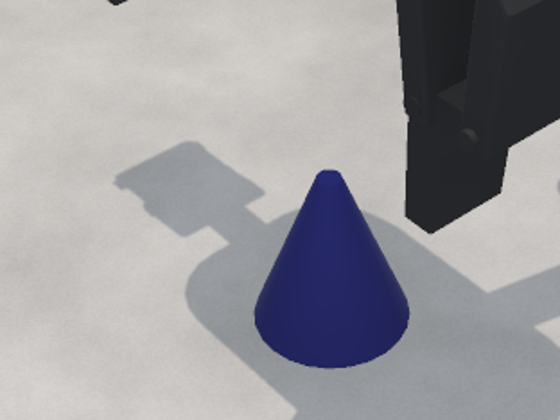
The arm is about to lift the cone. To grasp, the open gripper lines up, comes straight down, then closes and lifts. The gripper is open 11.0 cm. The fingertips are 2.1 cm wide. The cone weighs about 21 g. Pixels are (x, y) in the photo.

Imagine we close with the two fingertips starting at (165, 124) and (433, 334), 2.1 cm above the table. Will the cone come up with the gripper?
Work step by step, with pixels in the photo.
Way in: clear.
The fingers overlap it by 2.4 cm from their tips.
Width at the pads: 2.4 cm
Once gripped, the pads press on it about 20° from head-on.
Weight: about 21 g
Center of mass: (331, 274), 0.0 cm horizontally from the middle of where it's gripped
The pads can hold that.
Answer: Yes
